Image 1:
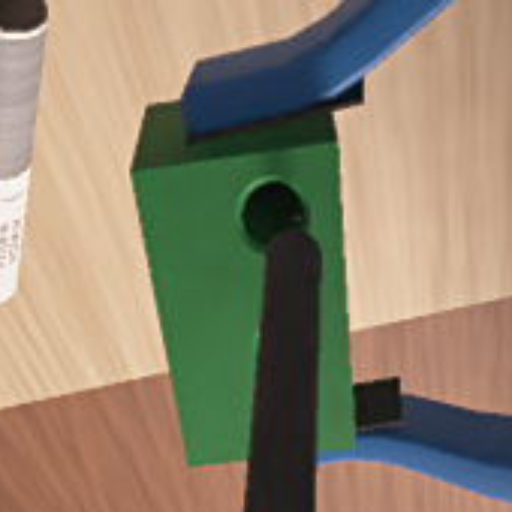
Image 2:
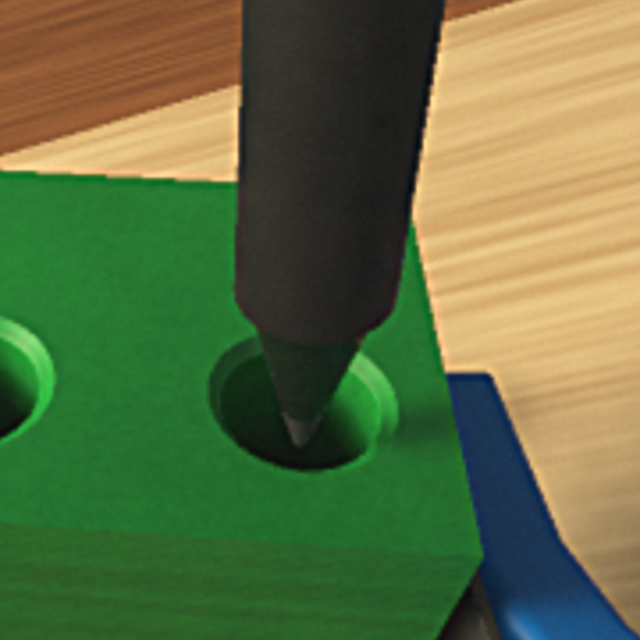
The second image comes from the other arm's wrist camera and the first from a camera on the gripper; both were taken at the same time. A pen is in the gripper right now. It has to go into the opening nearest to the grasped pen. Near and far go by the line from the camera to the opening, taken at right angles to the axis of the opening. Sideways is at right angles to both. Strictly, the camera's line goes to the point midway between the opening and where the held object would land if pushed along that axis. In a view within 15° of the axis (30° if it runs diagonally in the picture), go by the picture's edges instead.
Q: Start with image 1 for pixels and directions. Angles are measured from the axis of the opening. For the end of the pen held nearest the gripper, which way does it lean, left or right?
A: left
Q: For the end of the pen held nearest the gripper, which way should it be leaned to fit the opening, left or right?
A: right
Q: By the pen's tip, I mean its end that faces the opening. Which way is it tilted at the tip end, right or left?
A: right
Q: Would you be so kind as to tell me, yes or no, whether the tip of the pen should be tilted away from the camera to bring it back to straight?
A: Yes
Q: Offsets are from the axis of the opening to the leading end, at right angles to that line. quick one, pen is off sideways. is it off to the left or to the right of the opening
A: to the right
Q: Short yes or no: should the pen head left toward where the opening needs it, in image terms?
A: Yes
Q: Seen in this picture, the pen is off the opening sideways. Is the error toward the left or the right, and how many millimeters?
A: Toward the right, 4 mm
